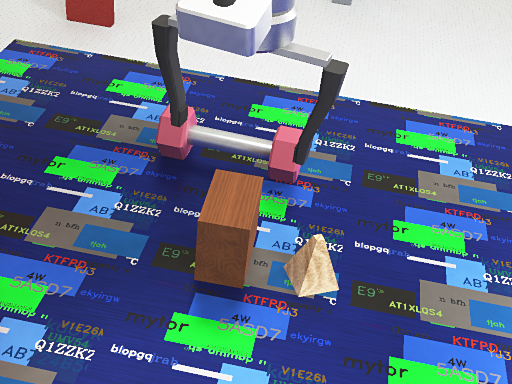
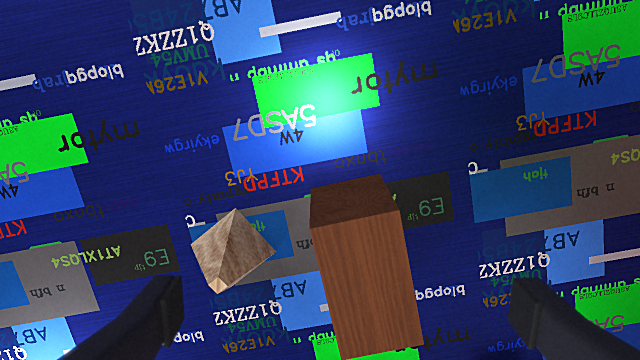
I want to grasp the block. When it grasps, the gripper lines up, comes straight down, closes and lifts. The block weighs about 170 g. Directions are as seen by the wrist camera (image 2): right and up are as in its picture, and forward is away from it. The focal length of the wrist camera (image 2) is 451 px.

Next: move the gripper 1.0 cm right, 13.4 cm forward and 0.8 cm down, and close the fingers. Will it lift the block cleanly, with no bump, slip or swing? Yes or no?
Yes
